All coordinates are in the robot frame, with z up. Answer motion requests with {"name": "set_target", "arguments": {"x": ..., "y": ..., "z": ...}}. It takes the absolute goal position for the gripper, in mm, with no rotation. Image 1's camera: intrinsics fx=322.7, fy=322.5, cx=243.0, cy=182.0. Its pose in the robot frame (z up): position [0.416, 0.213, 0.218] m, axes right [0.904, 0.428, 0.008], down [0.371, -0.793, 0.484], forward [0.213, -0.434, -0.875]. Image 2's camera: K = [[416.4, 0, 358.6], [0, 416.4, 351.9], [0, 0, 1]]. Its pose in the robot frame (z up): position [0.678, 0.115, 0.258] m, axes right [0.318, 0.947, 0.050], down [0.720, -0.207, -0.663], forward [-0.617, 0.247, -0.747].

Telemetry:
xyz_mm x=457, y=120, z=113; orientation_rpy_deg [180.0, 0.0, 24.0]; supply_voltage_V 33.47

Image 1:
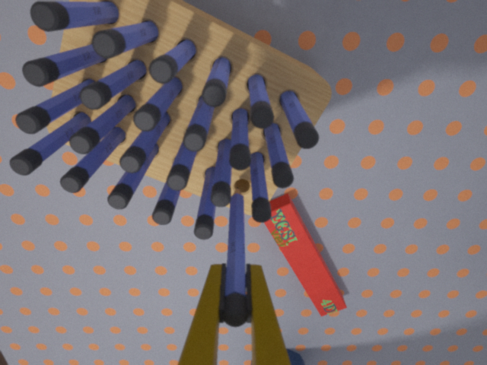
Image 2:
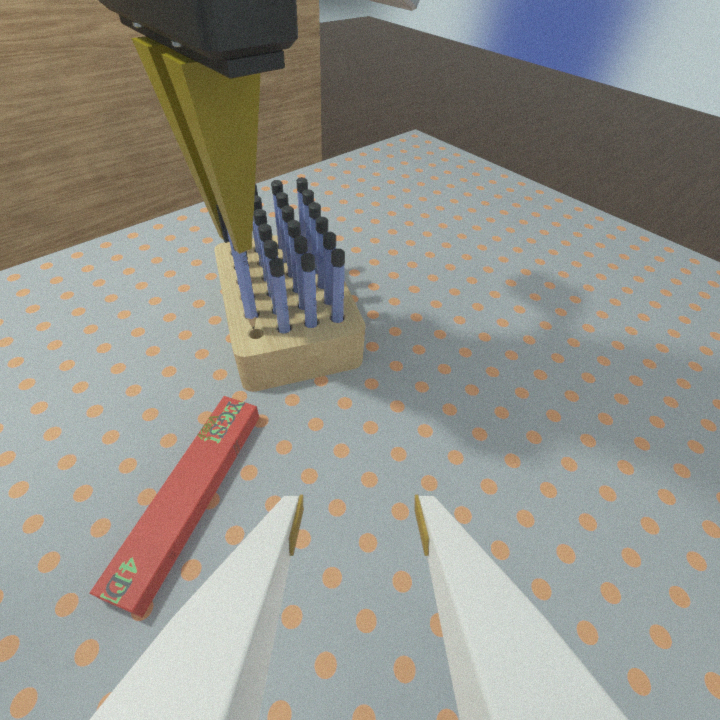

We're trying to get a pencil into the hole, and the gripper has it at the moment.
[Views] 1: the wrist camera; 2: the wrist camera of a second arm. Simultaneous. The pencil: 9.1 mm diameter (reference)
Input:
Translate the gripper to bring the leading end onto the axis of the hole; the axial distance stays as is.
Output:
{"name": "set_target", "arguments": {"x": 460, "y": 121, "z": 113}}
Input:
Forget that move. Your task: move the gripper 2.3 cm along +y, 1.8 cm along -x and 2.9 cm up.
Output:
{"name": "set_target", "arguments": {"x": 439, "y": 143, "z": 142}}
